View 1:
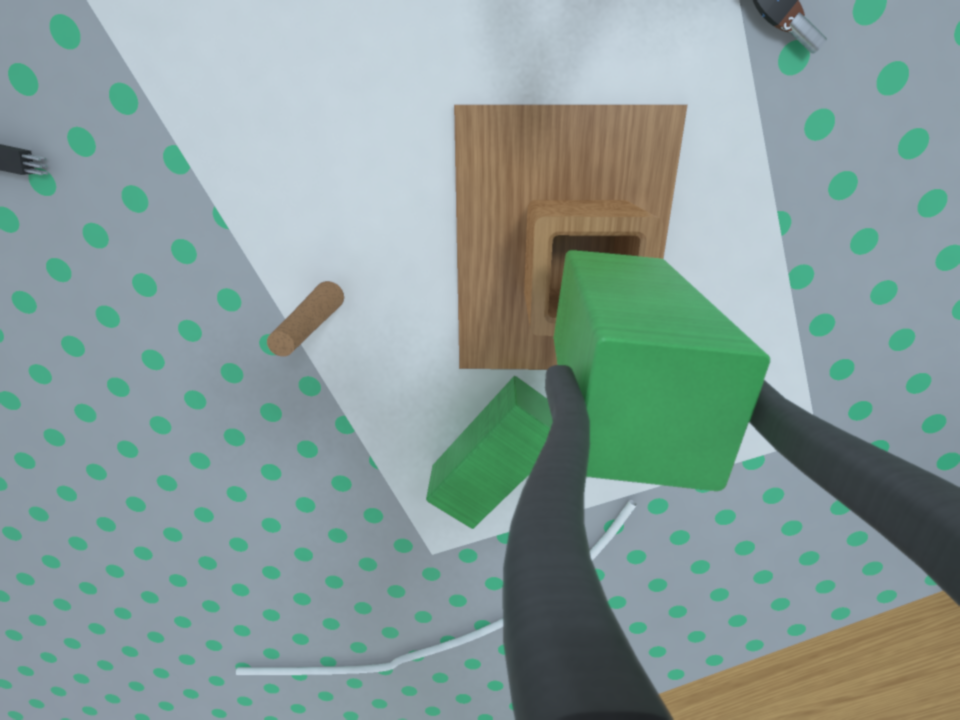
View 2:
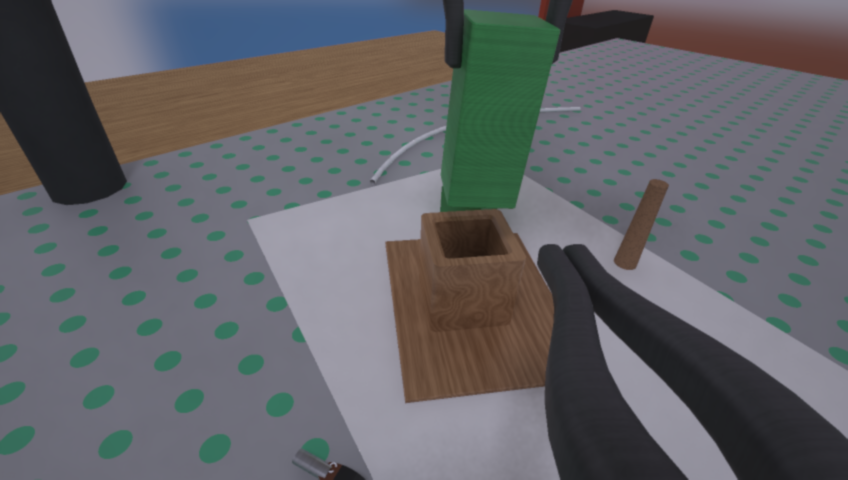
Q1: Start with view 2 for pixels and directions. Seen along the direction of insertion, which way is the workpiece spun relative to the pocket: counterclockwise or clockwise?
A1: It's spun clockwise.
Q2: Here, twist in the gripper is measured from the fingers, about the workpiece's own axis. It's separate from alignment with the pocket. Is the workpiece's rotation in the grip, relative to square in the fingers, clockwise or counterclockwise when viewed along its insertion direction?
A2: Clockwise
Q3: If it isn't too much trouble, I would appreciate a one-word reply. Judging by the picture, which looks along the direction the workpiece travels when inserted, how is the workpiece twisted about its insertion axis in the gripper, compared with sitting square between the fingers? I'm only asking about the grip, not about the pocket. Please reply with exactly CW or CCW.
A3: CW
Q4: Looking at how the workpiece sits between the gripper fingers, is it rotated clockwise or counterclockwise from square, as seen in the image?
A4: Clockwise
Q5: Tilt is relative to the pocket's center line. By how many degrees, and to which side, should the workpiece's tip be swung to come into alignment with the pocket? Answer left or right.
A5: 3 degrees, right
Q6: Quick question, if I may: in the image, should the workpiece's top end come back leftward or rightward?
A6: It should come back 3° leftward.
